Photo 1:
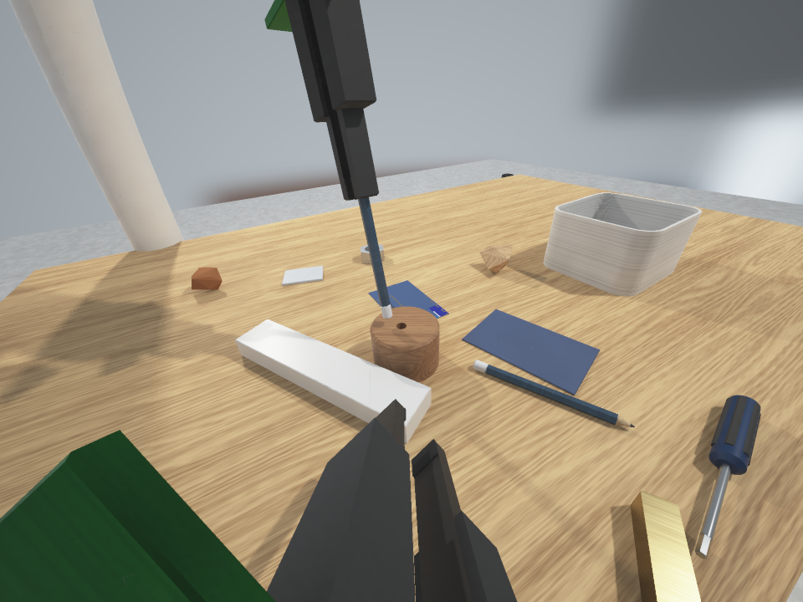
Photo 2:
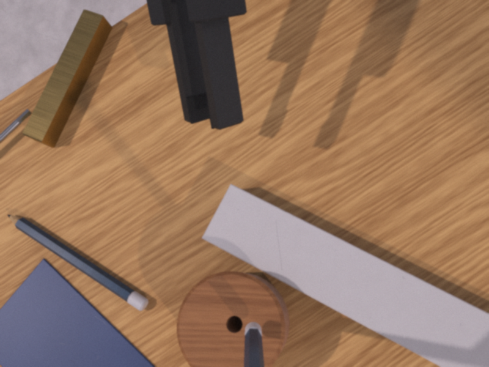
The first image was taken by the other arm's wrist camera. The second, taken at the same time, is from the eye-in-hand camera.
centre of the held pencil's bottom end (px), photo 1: (387, 317)
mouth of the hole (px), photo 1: (401, 325)
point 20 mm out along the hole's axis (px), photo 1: (400, 305)
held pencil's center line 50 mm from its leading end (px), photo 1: (375, 256)
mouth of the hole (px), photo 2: (234, 324)
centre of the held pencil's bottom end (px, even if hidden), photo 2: (253, 329)
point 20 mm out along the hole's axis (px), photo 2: (227, 327)
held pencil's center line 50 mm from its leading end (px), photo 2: (254, 364)
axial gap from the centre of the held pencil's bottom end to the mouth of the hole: 7.4 mm
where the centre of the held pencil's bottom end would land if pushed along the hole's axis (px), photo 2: (255, 328)
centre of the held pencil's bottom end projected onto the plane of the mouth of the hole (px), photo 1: (388, 324)

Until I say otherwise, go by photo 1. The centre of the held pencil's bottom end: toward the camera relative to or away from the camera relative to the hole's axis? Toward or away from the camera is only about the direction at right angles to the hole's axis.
away

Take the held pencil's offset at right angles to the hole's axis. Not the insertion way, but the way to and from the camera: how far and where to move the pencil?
3.1 mm closer to the camera

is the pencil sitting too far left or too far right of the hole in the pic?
too far left

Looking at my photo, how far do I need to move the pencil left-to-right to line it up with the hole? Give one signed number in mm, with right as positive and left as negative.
+10.2 mm

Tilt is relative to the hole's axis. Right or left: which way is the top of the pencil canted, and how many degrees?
Left, 6.3 degrees

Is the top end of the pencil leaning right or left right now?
Left

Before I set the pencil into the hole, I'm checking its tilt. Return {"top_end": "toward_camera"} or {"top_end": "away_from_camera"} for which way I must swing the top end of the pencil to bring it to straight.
{"top_end": "toward_camera"}

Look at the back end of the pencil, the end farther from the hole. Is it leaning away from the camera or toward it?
Away
